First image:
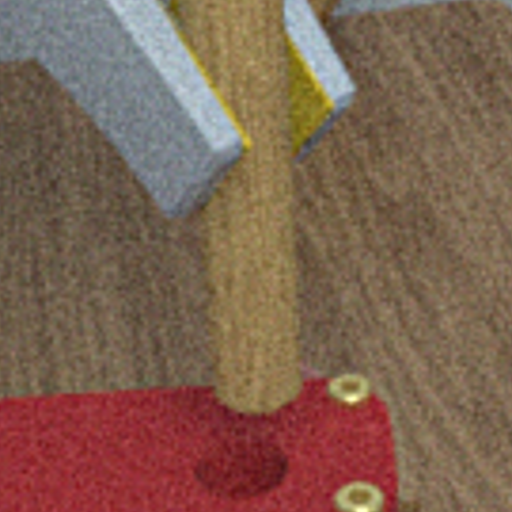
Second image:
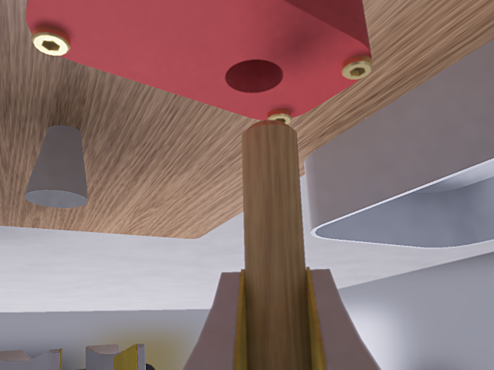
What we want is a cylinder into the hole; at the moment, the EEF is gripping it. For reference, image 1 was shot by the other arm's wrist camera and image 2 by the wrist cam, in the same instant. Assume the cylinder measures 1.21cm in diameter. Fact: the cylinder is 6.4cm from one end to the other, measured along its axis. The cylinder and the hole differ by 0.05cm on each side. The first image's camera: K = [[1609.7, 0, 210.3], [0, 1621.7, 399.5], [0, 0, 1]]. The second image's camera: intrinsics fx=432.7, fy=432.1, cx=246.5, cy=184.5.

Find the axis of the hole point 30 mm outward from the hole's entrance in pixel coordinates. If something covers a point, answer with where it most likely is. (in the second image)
[260, 204]

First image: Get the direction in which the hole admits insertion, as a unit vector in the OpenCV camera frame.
[0.09, 0.82, 0.56]

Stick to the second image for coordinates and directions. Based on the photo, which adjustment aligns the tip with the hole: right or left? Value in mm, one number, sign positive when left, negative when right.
3

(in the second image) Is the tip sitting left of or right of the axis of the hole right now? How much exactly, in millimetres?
Right, 3 mm

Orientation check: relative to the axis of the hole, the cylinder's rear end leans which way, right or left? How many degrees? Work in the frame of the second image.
Left, 1 degree

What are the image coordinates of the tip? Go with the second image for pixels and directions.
[268, 127]

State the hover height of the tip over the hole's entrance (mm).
12 mm

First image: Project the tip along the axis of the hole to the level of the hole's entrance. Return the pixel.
[264, 467]

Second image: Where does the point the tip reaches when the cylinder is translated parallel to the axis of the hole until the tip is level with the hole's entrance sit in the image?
[265, 81]

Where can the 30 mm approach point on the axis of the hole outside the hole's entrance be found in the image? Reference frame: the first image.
[223, 280]

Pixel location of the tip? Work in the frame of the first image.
[258, 395]

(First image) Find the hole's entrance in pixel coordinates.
[241, 469]

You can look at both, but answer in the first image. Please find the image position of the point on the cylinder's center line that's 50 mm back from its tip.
[234, 47]

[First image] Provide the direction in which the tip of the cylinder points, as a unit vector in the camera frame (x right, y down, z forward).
[0.07, 0.80, 0.60]

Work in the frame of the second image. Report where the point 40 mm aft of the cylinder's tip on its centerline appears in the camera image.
[277, 319]

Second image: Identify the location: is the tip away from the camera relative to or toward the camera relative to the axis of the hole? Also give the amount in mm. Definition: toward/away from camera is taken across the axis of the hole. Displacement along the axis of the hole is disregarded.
Away, 2 mm

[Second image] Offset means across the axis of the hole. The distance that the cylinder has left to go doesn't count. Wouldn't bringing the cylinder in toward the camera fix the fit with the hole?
Yes

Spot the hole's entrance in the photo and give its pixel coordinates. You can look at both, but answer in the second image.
[254, 77]

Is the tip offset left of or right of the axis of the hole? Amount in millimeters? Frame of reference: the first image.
Right, 3 mm

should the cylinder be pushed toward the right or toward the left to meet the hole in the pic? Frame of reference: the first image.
toward the left
